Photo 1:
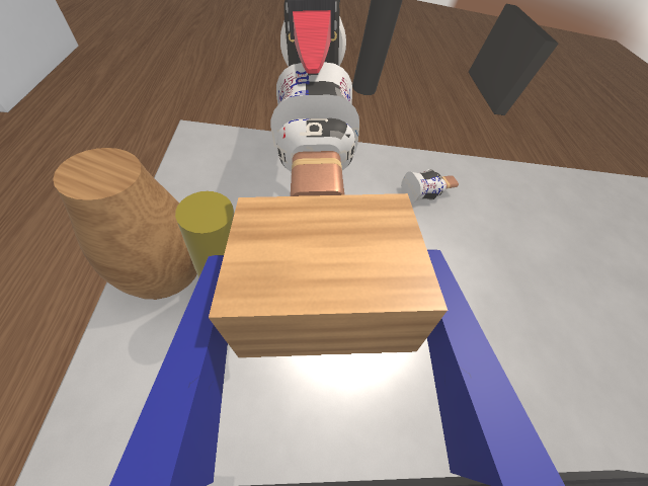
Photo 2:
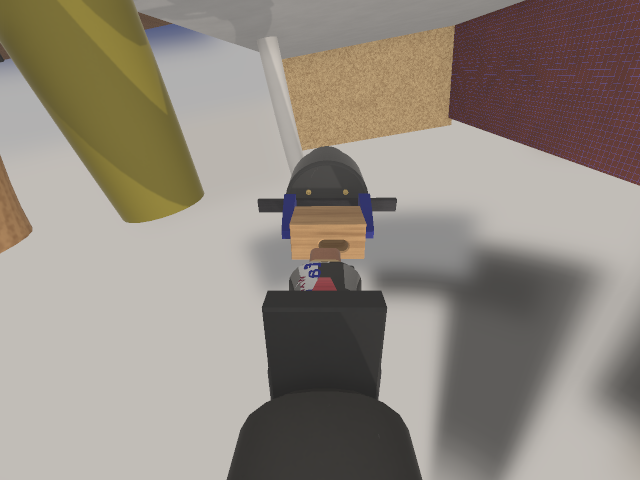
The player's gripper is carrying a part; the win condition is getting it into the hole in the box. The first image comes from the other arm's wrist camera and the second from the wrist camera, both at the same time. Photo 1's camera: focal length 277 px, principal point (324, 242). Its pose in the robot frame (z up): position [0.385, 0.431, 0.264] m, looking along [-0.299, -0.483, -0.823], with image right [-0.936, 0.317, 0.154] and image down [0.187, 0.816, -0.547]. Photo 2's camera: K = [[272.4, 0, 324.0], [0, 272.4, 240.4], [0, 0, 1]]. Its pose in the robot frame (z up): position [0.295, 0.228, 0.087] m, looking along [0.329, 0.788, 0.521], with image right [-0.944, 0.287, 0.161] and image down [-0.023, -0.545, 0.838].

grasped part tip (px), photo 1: (317, 199)
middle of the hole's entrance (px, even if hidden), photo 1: (334, 219)
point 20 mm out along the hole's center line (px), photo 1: (332, 182)
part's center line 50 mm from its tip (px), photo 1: (315, 125)
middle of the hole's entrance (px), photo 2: (333, 245)
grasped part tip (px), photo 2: (325, 252)
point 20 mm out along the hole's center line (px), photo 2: (334, 259)
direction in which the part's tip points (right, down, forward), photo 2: [0.00, -0.47, 0.88]
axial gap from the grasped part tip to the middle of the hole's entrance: 10 mm
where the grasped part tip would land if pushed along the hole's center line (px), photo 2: (325, 246)
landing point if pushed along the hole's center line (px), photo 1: (318, 219)
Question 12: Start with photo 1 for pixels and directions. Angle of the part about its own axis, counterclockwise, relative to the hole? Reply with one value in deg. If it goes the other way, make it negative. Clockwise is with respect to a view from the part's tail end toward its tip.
0
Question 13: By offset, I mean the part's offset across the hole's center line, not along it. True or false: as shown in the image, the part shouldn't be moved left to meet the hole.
True
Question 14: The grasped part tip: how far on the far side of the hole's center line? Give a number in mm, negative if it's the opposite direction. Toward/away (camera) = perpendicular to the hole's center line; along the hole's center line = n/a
0
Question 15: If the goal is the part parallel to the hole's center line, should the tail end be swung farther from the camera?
yes
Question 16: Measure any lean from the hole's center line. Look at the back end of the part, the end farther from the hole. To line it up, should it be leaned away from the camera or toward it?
Away
